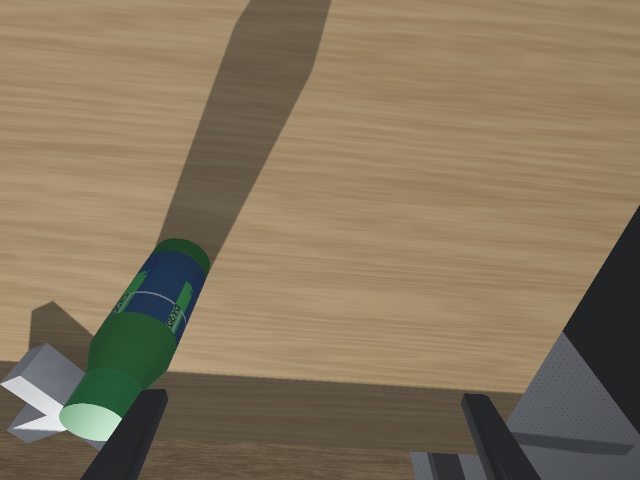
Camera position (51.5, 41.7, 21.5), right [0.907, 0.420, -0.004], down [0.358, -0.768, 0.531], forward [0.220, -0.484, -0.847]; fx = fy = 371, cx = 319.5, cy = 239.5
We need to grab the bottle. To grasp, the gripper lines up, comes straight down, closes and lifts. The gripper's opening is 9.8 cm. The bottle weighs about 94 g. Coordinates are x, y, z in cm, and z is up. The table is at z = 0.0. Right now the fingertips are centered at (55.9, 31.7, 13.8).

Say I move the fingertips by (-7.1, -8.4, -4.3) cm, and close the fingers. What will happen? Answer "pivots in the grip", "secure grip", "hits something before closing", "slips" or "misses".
secure grip
